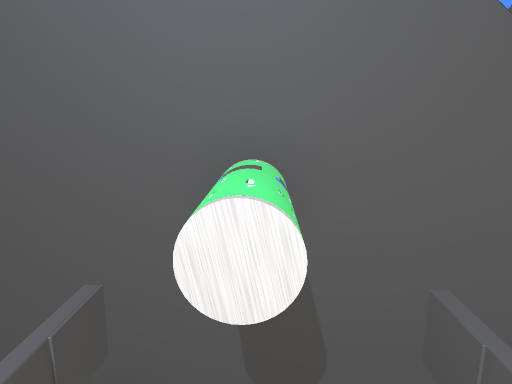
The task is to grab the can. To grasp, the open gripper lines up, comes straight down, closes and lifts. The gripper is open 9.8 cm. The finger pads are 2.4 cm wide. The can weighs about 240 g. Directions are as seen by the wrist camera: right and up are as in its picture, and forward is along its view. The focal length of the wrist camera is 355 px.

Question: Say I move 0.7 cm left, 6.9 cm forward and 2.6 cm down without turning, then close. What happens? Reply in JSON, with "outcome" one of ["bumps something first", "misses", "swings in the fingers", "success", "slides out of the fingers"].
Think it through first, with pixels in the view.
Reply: Open fingertips: (149, 321) and (345, 325)
Their height above the table: 10.4 cm
Way in: clear.
Between the pads: nothing. They close 0.6 cm to the side of it.
Answer: {"outcome": "misses"}
